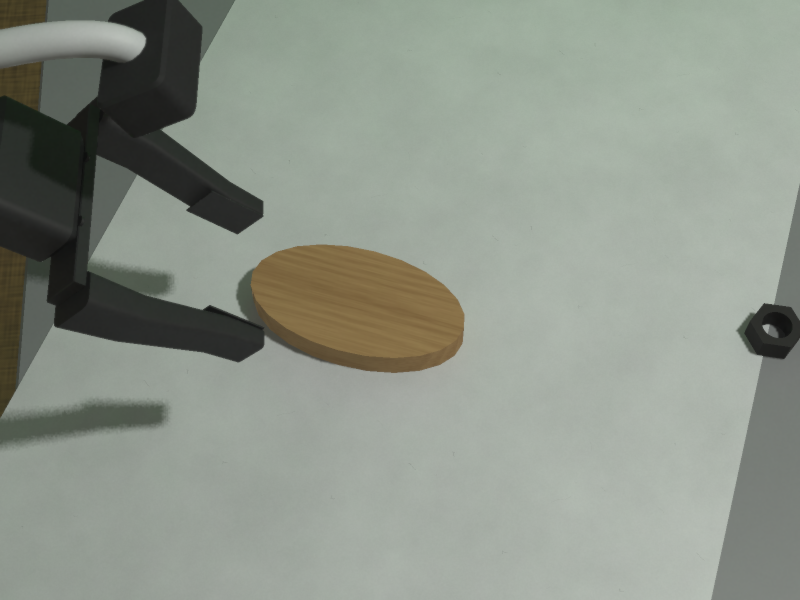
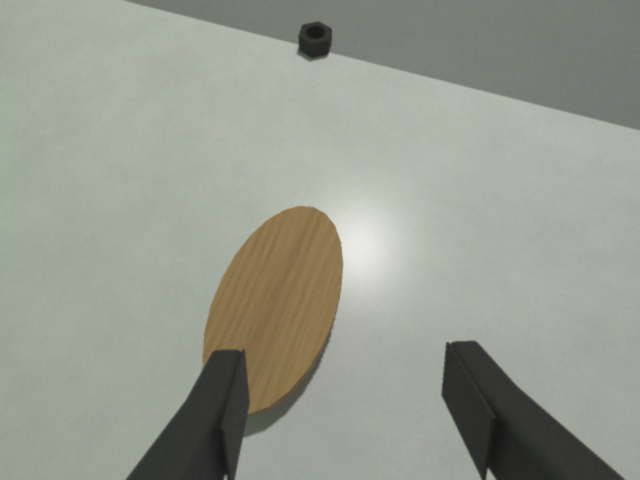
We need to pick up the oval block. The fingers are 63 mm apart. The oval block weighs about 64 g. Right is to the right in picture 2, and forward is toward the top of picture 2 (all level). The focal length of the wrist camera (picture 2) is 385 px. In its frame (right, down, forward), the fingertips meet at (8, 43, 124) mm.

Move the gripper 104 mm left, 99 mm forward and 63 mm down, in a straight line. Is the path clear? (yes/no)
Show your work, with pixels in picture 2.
Path of the gripper's tip: (346, 372) to (154, 210)
Height above the table: 89 mm to 27 mm
Nothing is in the way.
Answer: yes

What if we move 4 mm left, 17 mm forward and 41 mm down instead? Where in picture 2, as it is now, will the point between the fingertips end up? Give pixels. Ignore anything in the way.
(328, 346)

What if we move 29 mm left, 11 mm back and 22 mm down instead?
(262, 414)

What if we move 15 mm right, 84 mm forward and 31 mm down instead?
(366, 203)

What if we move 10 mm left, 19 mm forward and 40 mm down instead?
(315, 339)

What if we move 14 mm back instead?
(347, 419)

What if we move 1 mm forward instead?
(346, 369)

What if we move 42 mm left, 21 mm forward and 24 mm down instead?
(235, 327)

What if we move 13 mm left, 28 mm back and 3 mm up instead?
(302, 473)
